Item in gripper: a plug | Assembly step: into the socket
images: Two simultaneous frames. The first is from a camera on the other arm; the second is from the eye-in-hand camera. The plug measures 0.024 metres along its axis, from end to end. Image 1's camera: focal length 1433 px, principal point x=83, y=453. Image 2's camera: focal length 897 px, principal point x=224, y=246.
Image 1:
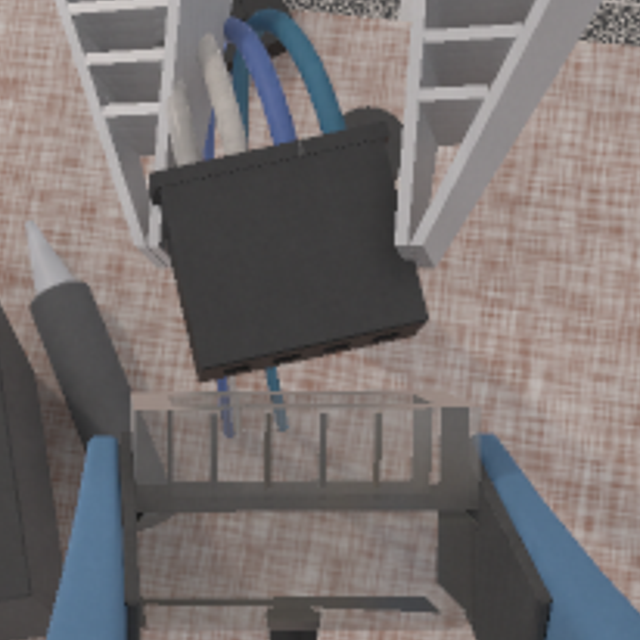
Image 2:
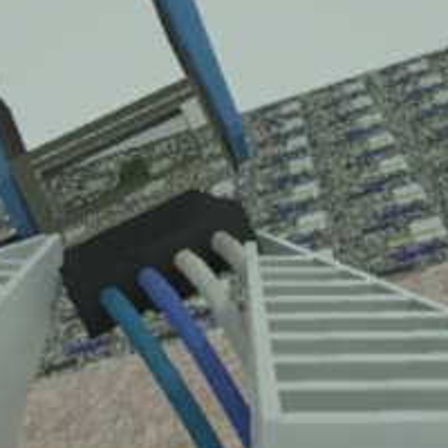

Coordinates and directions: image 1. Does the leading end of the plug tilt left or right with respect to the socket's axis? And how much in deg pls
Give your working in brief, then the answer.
Leading end at x=311, y=353
20 mm back along its center line: x=272, y=194
If it were straight, that would be at x=314, y=181
The difference has a component of 41.3 px left
At about 8.53 px/mm, that's 41.3 / 8.53 = 4.8 mm
Its tail end leans asin(4.8 / 20) = 14° that way, so its leading end points right
Answer: 14 degrees right
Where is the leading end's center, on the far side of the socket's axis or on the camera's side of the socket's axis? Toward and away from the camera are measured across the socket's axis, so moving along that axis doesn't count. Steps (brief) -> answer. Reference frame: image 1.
Leading end at x=311, y=353, socket at x=296, y=399
Gap along the axis ≈ 3.9 mm
Pushed straight in, it lands at x=311, y=386
Its miss has a component of 13.3 px away from the camera
Scale that way ≈ 0.92 px/mm
Offset = 13.3 / 0.92 = 14.5 mm
Answer: far side
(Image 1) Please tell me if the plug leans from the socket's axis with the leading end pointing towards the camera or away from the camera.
towards
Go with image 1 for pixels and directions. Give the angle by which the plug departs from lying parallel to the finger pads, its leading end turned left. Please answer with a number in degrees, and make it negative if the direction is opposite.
-18
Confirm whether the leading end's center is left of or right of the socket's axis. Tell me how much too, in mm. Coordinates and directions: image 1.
1.6 mm right
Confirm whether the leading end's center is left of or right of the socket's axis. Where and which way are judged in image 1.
right
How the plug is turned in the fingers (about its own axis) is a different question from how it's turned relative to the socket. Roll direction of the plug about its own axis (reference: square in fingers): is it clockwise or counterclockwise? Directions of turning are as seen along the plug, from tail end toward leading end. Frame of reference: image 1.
counterclockwise
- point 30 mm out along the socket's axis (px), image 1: x=299, y=118
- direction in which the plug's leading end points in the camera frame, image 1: [0.21, 0.97, -0.14]
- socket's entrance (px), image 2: x=119, y=162
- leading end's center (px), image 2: x=132, y=243
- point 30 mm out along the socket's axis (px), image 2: x=94, y=140
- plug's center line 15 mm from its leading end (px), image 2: x=152, y=258
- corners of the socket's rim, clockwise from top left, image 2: x=37, y=172, x=180, y=105, x=202, y=152, x=59, y=219
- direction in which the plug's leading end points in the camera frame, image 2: [-0.30, -0.15, 0.94]
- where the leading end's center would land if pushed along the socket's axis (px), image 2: x=135, y=243
